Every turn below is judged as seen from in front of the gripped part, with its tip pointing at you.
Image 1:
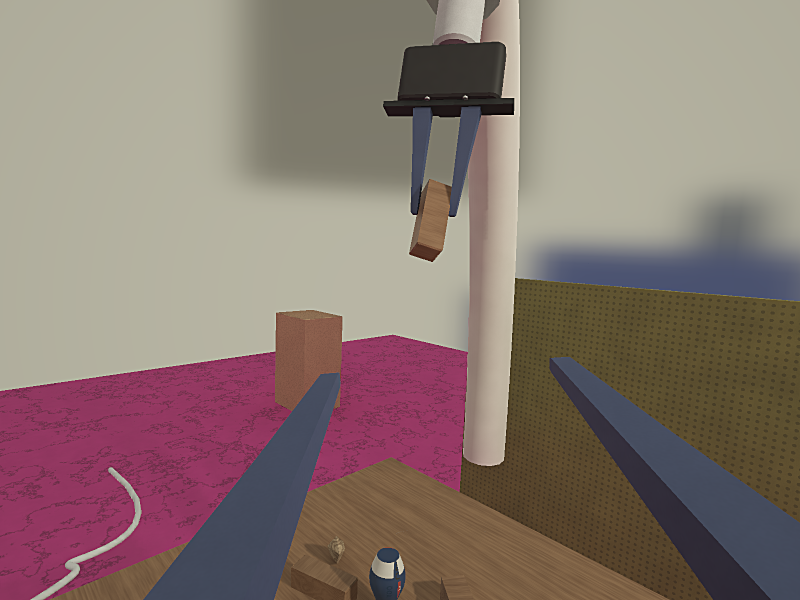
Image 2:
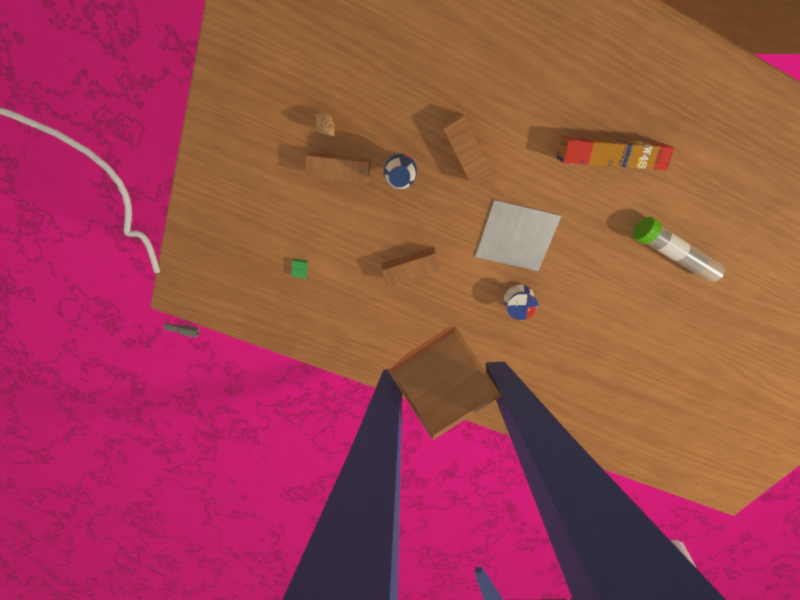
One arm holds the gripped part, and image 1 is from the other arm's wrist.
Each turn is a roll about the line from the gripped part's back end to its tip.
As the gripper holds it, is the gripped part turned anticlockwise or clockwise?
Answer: Clockwise
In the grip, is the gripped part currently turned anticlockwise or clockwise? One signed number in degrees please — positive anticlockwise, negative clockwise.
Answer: -29
